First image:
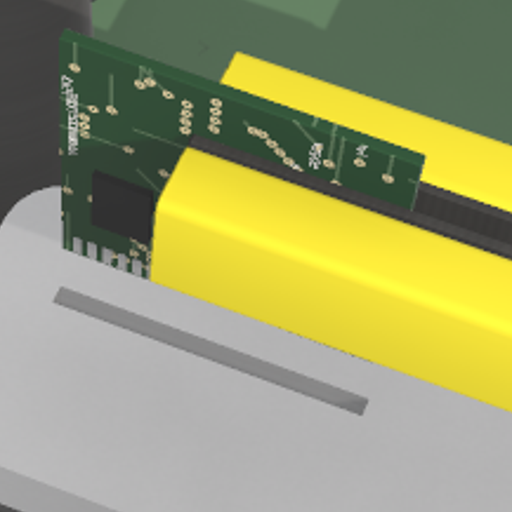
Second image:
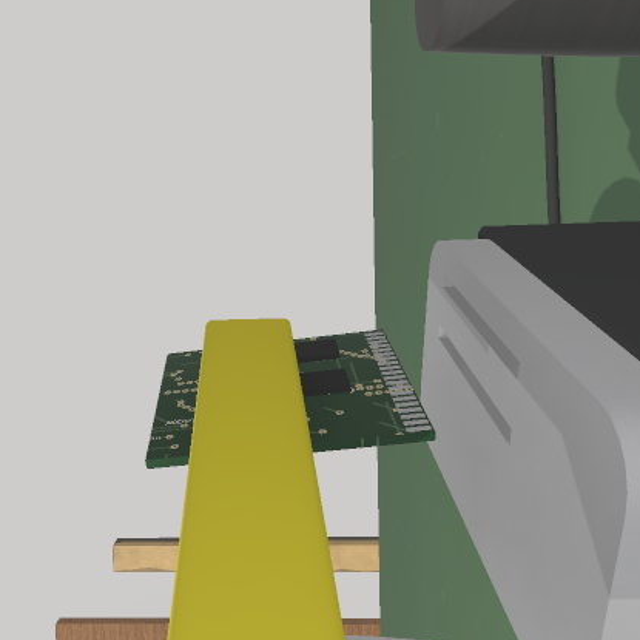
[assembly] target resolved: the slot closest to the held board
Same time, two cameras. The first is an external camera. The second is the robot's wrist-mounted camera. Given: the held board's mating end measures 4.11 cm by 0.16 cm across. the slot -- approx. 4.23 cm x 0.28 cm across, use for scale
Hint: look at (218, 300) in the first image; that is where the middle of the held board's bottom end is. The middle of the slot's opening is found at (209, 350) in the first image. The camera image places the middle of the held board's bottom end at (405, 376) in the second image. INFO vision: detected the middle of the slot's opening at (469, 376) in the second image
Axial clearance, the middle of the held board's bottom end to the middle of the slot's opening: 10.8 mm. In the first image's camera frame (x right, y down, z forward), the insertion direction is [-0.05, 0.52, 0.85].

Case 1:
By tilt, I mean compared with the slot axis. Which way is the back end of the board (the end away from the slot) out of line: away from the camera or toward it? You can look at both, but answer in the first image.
Toward it
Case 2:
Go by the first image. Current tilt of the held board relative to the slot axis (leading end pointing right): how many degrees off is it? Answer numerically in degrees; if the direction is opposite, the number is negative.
0.9
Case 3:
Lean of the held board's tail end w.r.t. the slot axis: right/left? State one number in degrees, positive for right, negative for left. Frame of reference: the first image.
-0.9
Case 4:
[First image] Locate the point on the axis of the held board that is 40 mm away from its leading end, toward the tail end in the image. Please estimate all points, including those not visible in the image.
(238, 114)
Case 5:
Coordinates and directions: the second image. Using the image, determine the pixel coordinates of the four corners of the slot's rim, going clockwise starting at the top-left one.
(439, 324), (511, 428), (509, 445), (438, 337)
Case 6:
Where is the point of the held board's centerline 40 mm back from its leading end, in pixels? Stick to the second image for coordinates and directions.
(177, 401)
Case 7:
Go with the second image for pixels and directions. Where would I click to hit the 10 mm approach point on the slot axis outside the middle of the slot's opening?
(410, 377)
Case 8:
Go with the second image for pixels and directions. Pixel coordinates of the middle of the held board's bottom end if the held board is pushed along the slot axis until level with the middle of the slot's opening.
(469, 375)
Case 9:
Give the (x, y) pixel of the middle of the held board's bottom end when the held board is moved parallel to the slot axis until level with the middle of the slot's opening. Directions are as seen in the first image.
(211, 349)
